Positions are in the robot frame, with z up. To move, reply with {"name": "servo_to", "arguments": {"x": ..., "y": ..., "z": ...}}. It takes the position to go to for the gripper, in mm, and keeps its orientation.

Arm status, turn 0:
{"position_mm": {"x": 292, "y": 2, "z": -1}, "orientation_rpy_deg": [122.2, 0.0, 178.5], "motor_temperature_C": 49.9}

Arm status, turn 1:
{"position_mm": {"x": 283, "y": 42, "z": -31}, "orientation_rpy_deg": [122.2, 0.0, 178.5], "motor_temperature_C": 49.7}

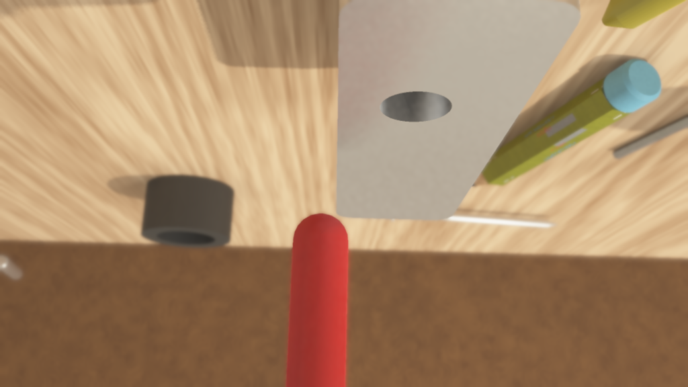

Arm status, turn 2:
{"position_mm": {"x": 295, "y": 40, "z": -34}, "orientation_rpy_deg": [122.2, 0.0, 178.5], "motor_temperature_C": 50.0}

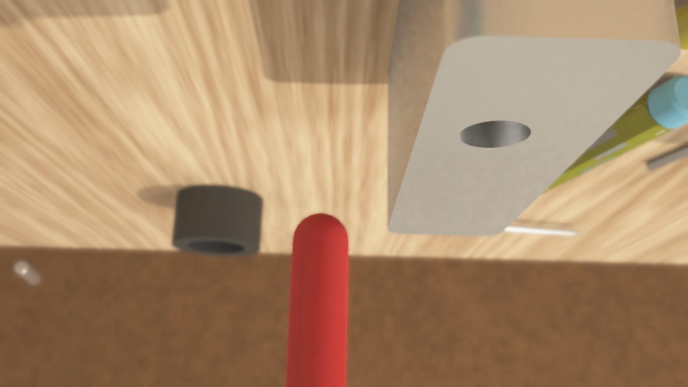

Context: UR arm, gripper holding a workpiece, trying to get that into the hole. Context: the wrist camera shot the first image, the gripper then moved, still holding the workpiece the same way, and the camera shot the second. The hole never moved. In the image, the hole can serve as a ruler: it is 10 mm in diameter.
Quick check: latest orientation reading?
[122.2, 0.0, 178.5]
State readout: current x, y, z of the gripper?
{"x": 295, "y": 40, "z": -34}
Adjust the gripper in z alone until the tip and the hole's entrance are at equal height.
{"name": "servo_to", "arguments": {"x": 295, "y": 40, "z": -39}}
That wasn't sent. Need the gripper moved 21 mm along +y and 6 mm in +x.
{"name": "servo_to", "arguments": {"x": 301, "y": 61, "z": -34}}
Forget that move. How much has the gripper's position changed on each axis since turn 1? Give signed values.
{"x": 12, "y": -2, "z": -3}
